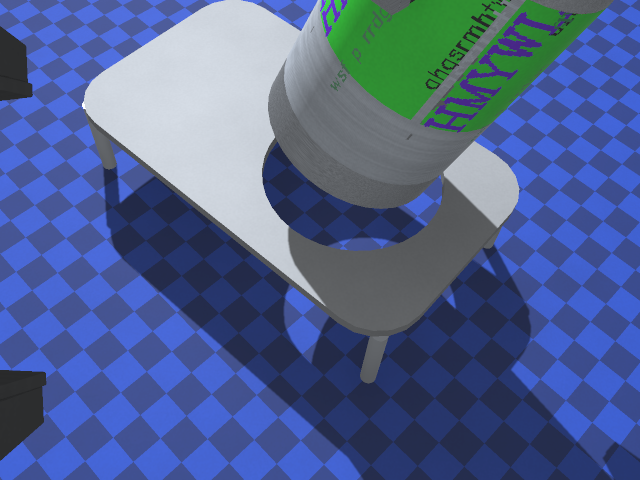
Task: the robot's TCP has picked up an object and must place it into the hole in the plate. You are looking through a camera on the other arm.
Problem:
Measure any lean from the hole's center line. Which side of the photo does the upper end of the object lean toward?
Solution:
The right.

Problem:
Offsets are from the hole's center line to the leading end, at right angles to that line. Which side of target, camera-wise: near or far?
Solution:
Far.

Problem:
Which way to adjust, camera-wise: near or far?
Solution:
Near.

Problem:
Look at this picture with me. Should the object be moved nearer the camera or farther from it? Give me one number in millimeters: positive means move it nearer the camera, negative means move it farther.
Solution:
+1.7 mm

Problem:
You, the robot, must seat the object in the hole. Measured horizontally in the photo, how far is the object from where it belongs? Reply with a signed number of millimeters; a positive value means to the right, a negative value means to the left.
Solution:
-2.1 mm
